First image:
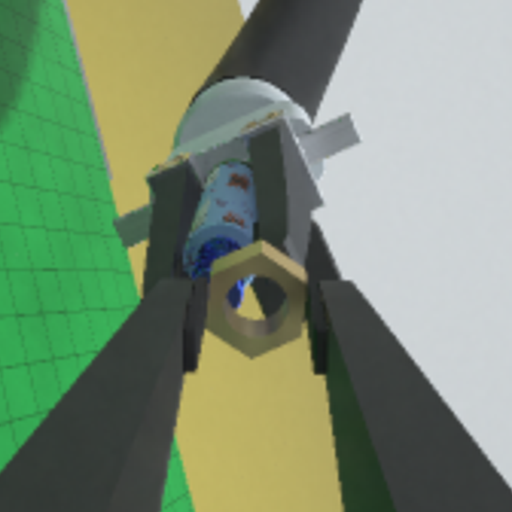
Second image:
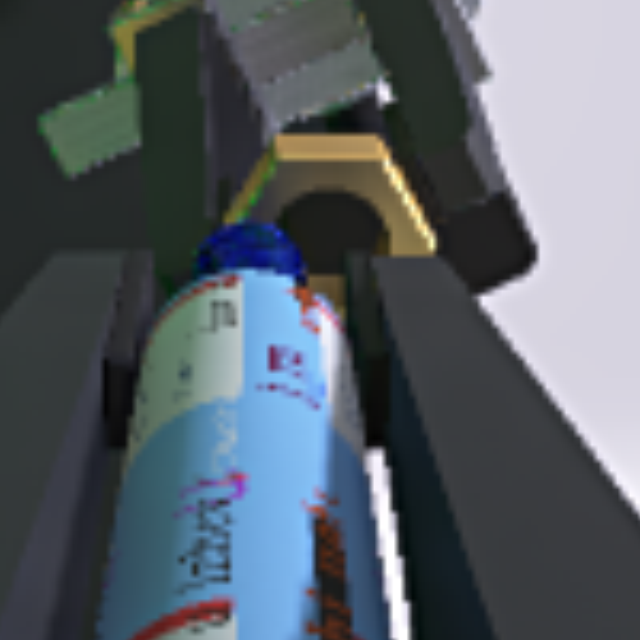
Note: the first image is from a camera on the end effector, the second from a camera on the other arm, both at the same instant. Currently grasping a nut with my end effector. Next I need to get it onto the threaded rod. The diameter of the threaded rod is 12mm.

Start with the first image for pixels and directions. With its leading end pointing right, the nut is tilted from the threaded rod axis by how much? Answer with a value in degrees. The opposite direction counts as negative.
0

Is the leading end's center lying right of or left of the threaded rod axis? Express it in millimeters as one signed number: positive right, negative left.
+9

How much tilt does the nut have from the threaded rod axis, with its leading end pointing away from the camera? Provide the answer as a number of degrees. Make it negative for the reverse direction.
0

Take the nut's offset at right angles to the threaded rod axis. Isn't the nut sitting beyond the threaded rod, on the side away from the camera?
No

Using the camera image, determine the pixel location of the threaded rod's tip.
(215, 294)

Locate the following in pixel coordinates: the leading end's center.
(256, 290)

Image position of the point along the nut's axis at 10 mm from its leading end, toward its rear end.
(256, 306)

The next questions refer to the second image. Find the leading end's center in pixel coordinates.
(329, 248)

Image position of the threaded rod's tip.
(248, 274)

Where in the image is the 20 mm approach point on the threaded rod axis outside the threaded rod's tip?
(248, 219)

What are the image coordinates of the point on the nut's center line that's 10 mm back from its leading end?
(325, 220)

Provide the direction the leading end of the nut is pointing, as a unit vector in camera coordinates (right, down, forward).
[0.04, 0.16, -0.99]

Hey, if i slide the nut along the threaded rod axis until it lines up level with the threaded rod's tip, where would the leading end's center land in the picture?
(330, 250)

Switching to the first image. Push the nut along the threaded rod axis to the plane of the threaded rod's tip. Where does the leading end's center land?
(256, 288)
